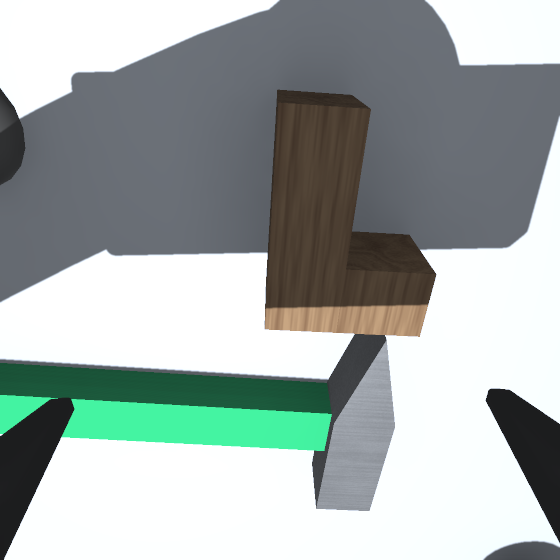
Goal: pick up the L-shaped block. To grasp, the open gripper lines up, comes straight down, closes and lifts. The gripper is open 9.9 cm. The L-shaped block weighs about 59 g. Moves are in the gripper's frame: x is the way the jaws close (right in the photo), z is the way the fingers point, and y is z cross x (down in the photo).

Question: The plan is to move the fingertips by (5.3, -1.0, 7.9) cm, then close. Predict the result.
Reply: A finger hits the L-shaped block on the way in.

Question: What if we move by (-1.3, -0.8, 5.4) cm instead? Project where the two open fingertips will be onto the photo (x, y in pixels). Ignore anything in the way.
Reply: (92, 270) and (387, 264)

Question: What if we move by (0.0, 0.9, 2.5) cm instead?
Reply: (113, 366) and (445, 359)

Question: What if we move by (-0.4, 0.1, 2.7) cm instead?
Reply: (98, 339) and (434, 332)
